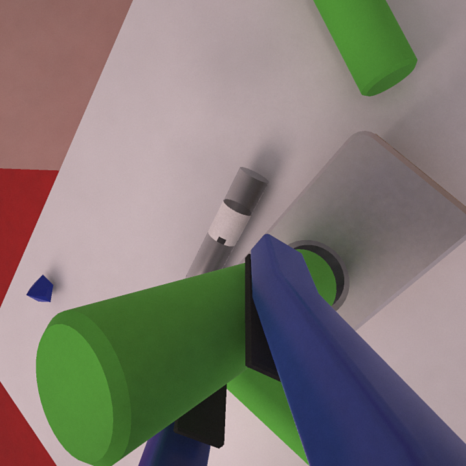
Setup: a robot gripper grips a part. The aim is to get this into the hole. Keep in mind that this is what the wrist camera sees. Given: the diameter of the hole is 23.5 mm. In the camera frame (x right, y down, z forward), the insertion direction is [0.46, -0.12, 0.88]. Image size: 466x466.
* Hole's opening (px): [308, 279]
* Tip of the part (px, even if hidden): [303, 283]
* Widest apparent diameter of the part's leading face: 62 px
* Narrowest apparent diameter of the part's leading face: 54 px
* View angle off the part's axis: 27°
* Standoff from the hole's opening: 5.8 mm
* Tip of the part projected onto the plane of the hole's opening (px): [308, 279]
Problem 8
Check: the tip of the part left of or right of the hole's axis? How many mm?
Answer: Right, 0.2 mm
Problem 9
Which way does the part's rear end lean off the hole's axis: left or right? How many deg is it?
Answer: Left, 8°
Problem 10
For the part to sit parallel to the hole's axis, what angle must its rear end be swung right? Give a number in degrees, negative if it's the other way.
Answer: 8
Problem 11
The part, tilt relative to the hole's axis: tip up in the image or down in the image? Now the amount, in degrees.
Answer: Down, 2°
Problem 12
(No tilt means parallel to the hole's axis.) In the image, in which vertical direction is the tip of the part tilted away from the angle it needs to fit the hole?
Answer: Down
